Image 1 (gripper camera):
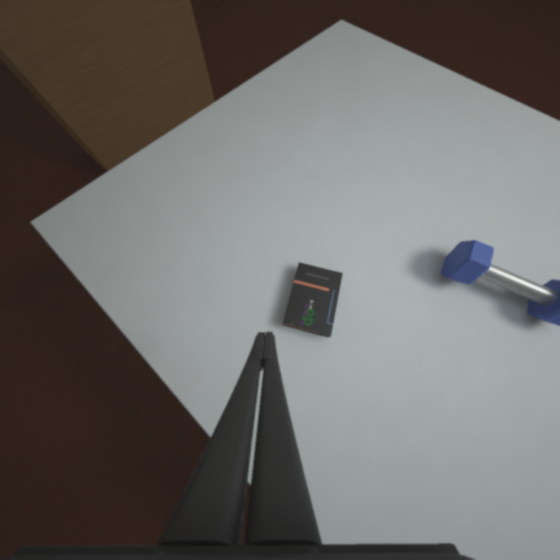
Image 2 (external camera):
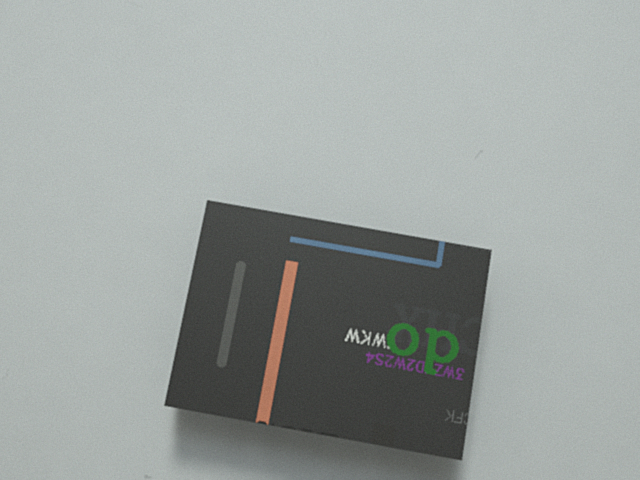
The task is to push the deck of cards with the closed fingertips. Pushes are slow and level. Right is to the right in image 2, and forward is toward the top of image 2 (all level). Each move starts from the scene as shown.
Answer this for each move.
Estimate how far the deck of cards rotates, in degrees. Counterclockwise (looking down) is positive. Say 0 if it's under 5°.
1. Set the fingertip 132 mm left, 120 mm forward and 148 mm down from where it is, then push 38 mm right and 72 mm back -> 36
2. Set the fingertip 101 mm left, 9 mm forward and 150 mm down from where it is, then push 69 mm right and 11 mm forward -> 13
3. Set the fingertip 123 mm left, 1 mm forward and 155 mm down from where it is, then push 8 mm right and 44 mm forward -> -22
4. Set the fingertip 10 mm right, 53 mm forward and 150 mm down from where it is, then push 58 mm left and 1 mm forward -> 0
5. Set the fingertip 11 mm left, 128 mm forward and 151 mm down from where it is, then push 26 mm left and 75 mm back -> -27
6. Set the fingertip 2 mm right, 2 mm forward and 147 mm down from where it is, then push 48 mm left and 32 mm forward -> 0
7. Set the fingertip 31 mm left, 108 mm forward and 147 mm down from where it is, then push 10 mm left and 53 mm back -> -26
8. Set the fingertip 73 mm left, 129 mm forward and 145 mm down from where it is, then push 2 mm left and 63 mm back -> 0
